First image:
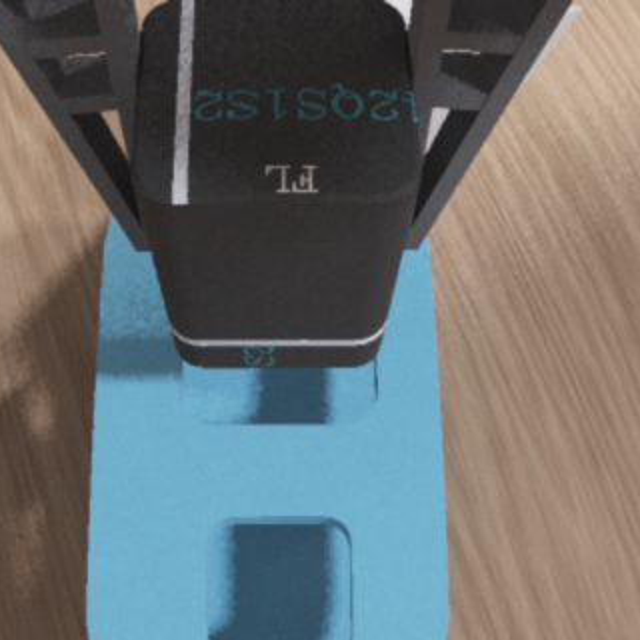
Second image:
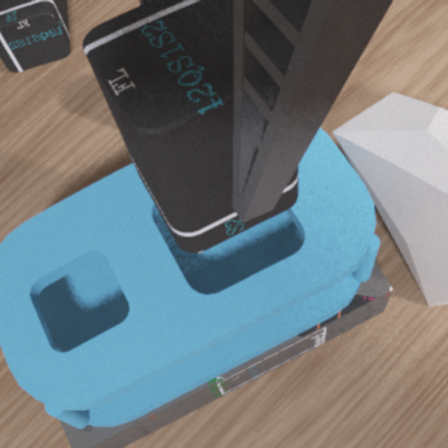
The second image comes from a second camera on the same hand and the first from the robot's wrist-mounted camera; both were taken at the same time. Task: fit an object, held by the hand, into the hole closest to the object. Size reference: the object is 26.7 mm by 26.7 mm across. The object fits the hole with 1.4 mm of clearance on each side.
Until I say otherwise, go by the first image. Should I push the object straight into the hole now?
Yes. It's lined up and straight, so guide it straight in.
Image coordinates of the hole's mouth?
(278, 333)
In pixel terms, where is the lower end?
(277, 278)
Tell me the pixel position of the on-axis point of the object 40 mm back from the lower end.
(274, 88)
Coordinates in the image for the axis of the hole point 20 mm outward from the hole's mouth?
(277, 270)
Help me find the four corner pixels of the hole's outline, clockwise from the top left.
(183, 250), (371, 249), (379, 425), (178, 425)
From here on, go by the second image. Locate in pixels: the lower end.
(216, 181)
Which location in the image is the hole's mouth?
(226, 222)
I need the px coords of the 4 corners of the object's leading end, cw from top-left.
(135, 165), (241, 114), (302, 201), (187, 258)
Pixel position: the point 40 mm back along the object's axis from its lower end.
(184, 46)
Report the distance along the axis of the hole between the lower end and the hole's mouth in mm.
18.4 mm
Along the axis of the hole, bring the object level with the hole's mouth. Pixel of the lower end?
(225, 222)
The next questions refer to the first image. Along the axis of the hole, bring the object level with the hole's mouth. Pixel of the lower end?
(278, 334)
